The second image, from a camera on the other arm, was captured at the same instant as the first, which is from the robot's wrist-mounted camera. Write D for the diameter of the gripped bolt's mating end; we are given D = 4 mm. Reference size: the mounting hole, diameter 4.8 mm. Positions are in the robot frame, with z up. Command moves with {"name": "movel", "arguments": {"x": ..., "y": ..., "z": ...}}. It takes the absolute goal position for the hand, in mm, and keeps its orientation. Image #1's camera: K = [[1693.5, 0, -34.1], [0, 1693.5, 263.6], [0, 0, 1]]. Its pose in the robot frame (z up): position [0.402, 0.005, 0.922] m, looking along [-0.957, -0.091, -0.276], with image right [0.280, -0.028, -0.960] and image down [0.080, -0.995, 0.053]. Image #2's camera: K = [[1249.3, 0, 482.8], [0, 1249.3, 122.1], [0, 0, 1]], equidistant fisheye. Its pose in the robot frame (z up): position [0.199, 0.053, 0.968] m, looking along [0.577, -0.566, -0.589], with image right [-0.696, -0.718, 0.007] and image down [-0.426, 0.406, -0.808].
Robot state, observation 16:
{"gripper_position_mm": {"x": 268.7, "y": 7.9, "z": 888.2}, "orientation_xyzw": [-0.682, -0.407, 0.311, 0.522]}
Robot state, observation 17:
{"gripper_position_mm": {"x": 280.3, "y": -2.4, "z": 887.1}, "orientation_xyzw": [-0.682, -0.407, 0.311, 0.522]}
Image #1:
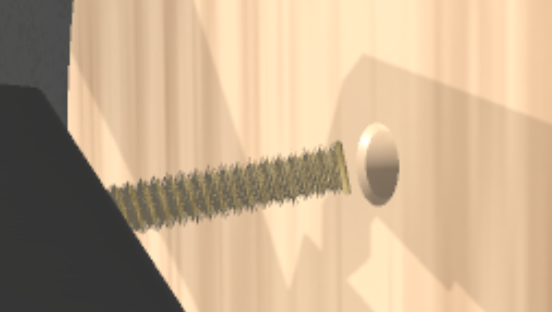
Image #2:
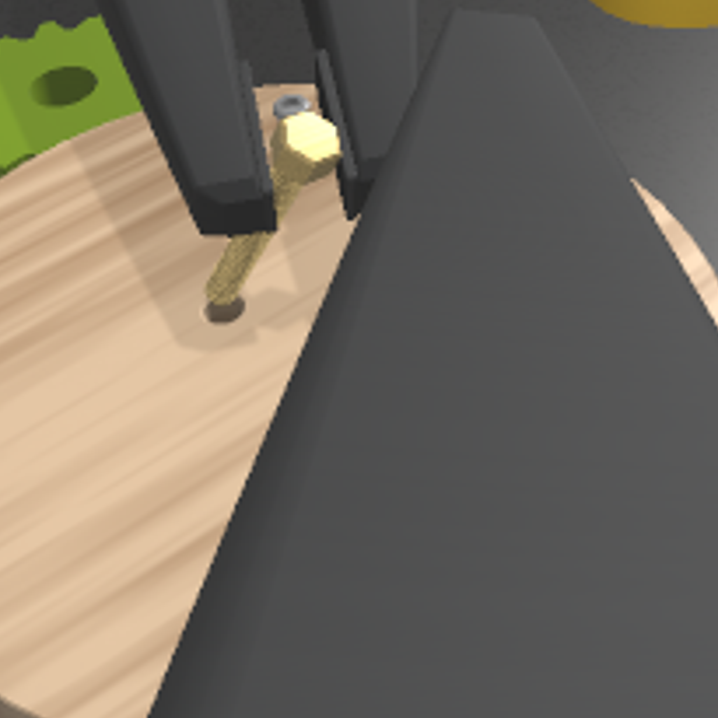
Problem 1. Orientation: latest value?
[-0.682, -0.407, 0.311, 0.522]
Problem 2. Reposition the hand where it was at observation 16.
{"name": "movel", "arguments": {"x": 268.7, "y": 7.9, "z": 888.2}}
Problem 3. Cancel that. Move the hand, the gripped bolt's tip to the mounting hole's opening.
{"name": "movel", "arguments": {"x": 280.2, "y": -2.3, "z": 884.6}}
